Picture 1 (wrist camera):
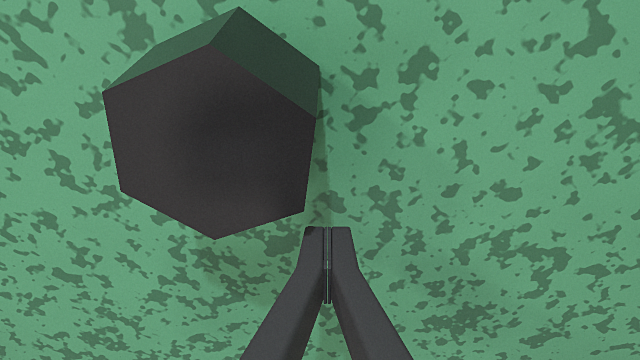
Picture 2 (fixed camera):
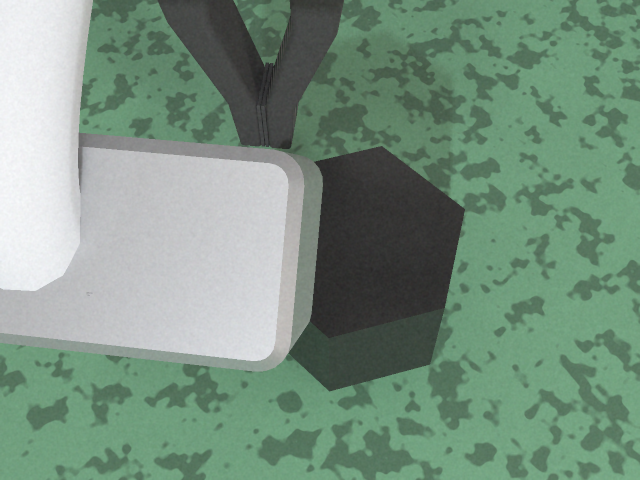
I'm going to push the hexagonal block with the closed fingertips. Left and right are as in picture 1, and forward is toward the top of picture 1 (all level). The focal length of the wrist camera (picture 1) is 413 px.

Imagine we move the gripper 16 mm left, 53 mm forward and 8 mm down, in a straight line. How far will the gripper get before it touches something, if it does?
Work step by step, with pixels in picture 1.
Path of the gripper's tip: (327, 244) to (277, 94)
Height above the table: 26 mm to 18 mm
After 16 mm, a finger hits the hexagonal block at (284, 215).
Answer: About 16 mm
